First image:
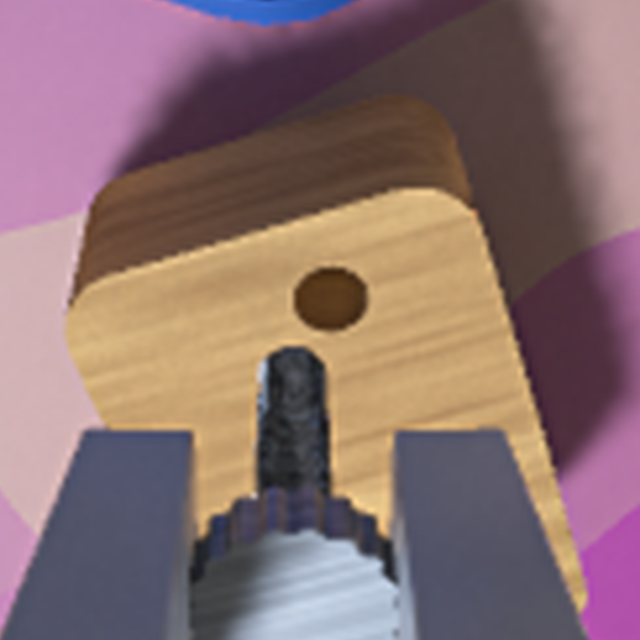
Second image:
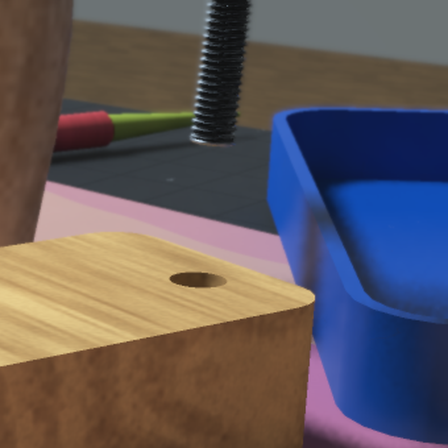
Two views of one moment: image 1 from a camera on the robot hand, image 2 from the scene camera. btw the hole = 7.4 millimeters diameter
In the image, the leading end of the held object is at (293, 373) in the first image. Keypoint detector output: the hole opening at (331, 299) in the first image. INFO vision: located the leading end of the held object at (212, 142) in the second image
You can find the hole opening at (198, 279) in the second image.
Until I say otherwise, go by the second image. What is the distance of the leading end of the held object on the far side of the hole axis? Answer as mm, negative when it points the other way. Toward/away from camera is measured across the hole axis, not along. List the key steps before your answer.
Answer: The second image: tip at (212, 142), hole at (198, 279)
The first image: tip at (293, 373), hole at (331, 299)
Let g be the gap along the axis, d the offset away from the second image's camera, and s the offset to the right in the second image
s ≈ 0.7 mm
In the second image it looks 17.5 mm out along the axis: 0.96 g + 0.27 d = 17.5
In the first image it looks -3.8 mm across the axis (right is positive): -0.88 d + 0.48 s = -3.8
Solving: g = 16.9 mm, d = 4.7 mm
So: 4.7
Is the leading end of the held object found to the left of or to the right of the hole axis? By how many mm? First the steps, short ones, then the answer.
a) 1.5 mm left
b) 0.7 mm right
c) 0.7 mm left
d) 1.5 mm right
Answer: Tip at (212, 142), hole at (198, 279)
Gap along the axis ≈ 16.9 mm
Pushed straight in, it lands at (204, 270)
Its miss has a component of 5.4 px right
Scale that way ≈ 7.8 px/mm
Offset = 5.4 / 7.8 = 0.7 mm
So: b
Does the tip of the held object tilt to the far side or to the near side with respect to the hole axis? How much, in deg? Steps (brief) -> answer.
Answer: Tip at (212, 142)
10 mm back along its center line: (222, 64)
If it were straight, that would be at (217, 64)
The difference has a component of 0.7 px to the far side
At about 1.27 px/mm, that's 0.7 / 1.27 = 0.6 mm
Its tail end leans asin(0.6 / 10) = 3° that way, so its tip points to the near side
So: near side, 3°
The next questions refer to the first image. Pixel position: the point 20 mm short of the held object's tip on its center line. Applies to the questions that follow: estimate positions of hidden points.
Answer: (293, 500)
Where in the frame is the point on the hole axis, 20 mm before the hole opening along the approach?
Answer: (342, 418)
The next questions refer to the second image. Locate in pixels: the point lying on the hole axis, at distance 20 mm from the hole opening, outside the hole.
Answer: (207, 125)
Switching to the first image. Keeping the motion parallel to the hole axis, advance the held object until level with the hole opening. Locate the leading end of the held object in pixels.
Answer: (288, 277)
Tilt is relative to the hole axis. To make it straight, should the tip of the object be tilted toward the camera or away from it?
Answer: The tip should be tilted 5° toward the camera.
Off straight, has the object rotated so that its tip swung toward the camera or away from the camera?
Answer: Away from the camera
